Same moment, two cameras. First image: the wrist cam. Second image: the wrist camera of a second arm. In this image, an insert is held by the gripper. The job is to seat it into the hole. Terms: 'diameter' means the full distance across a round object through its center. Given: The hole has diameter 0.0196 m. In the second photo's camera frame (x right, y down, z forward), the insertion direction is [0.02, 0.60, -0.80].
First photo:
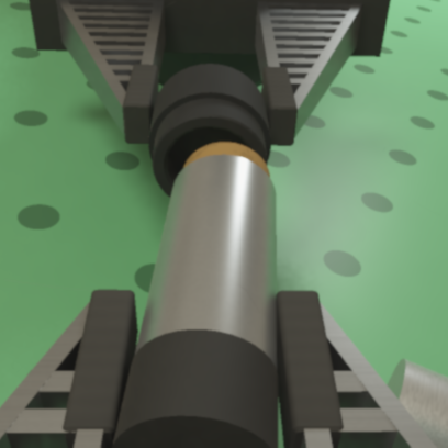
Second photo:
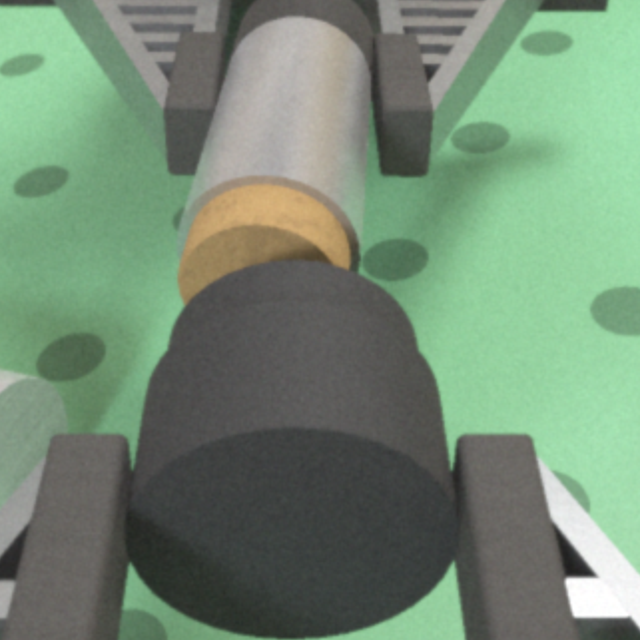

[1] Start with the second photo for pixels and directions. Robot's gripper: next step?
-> Tilt the insert's tail end 4.9° to the left, pivoting on its tip. Move the insert 3.6 mm to the right and 2.3 mm further from the camera. Then push it straight in.
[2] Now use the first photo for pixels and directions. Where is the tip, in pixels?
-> (226,177)
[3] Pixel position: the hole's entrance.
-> (209,166)
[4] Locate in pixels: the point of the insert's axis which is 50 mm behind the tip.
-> (204,376)
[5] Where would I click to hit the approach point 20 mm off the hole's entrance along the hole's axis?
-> (209,221)
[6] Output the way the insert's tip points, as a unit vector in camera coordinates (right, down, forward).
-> [0.06, -0.59, 0.81]
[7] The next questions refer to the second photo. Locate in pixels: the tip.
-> (261,292)
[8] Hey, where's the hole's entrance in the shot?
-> (293,356)
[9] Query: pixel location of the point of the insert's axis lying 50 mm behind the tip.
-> (299,85)
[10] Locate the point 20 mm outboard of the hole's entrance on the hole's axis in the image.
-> (293,242)
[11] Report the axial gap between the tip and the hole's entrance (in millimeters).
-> 7.7 mm
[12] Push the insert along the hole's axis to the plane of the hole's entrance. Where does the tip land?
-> (259,339)
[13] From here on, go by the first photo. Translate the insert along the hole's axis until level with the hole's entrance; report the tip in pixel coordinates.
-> (225,157)
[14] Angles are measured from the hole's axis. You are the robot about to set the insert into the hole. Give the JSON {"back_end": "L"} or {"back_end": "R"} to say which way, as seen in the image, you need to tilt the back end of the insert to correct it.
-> {"back_end": "R"}
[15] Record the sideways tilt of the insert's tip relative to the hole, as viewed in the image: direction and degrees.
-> Right, 4.9°
